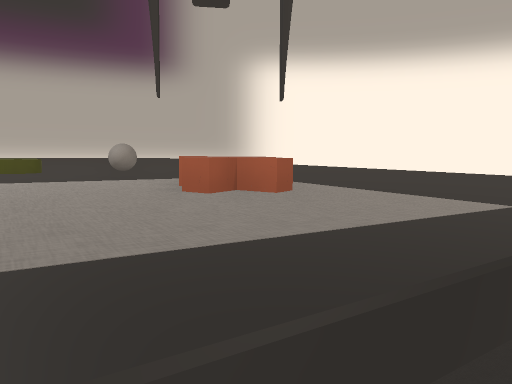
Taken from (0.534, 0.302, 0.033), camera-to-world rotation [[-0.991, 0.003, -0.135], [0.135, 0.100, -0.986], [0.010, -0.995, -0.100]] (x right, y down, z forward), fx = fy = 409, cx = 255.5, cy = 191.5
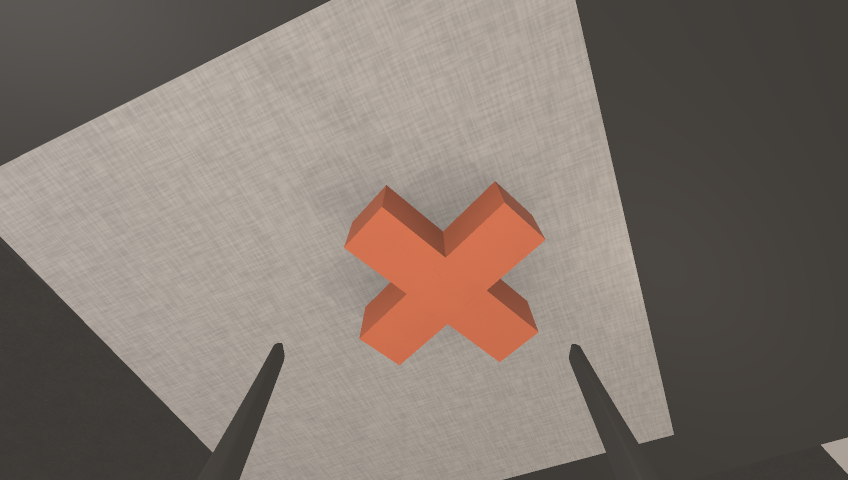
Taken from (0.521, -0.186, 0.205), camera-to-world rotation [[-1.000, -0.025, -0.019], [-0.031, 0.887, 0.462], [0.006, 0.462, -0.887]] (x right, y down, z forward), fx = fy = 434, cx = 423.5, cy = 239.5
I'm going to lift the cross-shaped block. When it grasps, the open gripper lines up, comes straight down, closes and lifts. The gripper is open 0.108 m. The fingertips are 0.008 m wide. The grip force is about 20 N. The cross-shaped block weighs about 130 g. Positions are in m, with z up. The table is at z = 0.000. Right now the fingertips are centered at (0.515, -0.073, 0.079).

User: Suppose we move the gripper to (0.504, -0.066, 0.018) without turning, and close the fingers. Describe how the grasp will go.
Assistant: It's held firmly, and lifts cleanly.

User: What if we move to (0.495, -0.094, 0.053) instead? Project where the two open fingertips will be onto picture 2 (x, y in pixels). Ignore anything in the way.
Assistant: (345, 266) and (608, 268)

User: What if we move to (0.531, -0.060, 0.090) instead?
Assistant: (238, 396) and (530, 397)
